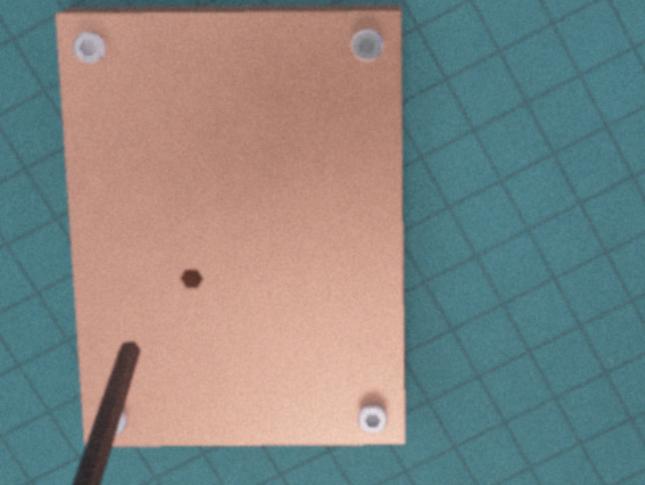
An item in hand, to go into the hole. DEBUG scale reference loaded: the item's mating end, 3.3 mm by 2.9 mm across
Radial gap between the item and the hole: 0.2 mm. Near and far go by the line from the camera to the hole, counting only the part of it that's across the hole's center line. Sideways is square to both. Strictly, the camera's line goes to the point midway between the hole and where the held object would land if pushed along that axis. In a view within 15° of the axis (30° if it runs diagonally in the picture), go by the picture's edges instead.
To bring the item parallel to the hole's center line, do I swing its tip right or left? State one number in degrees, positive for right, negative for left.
+6
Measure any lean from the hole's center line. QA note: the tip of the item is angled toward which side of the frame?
Left
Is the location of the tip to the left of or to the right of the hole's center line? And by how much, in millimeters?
3 mm left
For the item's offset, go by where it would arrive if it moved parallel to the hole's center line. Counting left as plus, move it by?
-3 mm
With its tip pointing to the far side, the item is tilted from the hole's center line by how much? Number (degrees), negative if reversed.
+4
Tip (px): (129, 350)
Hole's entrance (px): (191, 279)
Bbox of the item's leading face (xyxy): [118, 340, 140, 359]
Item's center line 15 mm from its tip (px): (110, 410)
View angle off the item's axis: 30 degrees
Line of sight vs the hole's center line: 28 degrees
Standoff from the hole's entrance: 25 mm
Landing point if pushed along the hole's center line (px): (172, 274)
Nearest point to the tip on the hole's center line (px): (151, 355)
